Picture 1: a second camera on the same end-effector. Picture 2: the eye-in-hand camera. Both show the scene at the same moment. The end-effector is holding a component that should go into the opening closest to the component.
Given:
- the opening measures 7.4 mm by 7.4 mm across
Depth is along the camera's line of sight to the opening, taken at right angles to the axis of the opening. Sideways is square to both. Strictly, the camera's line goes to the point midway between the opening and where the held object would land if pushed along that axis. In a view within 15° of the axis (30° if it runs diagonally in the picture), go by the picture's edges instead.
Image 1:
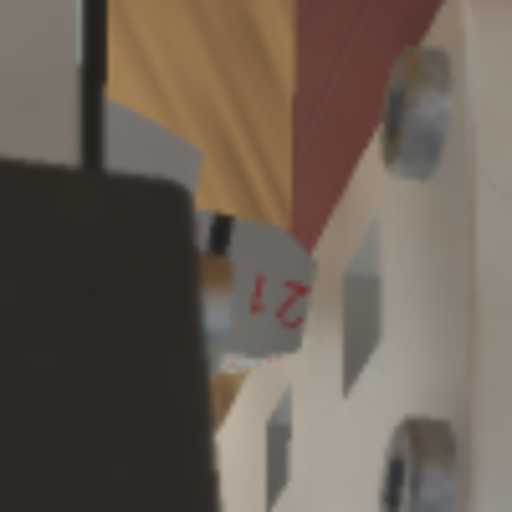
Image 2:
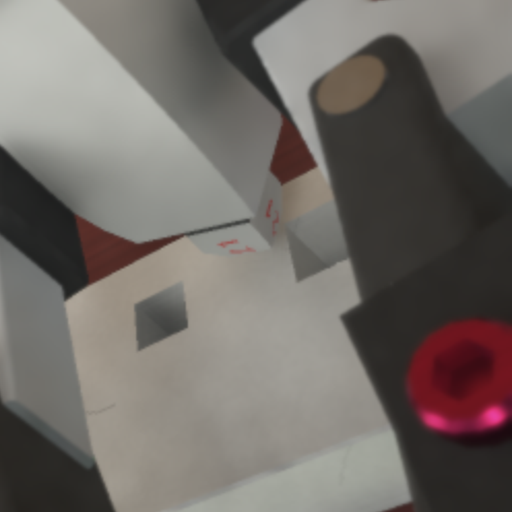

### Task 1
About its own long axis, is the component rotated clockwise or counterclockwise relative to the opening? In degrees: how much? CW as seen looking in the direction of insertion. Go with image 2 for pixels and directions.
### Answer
19° clockwise
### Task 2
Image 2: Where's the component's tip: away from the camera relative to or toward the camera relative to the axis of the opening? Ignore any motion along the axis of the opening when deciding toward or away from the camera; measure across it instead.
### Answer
Away
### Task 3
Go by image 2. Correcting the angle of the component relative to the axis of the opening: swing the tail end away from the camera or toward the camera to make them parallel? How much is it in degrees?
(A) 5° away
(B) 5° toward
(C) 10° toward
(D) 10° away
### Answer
B
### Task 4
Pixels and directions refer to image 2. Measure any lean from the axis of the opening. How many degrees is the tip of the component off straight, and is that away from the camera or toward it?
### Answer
5°, toward the camera
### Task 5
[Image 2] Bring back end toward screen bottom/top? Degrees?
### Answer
Toward screen bottom, 3°
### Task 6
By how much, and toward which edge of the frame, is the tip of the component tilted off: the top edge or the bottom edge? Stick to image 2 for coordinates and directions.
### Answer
3° toward the bottom edge
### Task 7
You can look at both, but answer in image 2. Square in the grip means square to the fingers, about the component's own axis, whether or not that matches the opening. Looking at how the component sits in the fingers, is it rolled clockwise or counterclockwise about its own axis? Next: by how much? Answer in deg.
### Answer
28° clockwise
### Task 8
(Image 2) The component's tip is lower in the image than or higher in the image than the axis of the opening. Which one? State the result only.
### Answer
Lower
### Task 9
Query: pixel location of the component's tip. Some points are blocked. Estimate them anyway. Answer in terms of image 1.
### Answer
[299, 311]
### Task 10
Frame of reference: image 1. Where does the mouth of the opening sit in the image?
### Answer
[361, 305]
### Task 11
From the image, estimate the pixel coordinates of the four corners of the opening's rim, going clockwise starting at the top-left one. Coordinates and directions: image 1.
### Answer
[381, 205], [380, 339], [342, 402], [344, 272]
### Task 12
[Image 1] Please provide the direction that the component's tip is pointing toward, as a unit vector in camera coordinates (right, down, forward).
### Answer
[0.97, 0.22, 0.08]
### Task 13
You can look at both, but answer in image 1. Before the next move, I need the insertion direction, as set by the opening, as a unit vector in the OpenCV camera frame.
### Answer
[0.99, 0.12, 0.12]
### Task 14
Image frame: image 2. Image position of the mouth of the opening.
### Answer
[325, 235]
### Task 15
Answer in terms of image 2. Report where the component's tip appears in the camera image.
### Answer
[256, 233]
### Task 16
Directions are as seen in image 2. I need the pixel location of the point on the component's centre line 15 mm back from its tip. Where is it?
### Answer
[159, 129]
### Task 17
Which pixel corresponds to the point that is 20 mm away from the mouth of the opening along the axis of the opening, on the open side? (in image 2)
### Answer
[191, 104]
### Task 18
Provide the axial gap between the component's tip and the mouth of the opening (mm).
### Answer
1.8
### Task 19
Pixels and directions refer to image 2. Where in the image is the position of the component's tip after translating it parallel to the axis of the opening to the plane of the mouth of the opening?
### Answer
[267, 244]
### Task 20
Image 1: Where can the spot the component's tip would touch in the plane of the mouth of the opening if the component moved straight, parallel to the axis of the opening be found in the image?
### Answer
[334, 315]
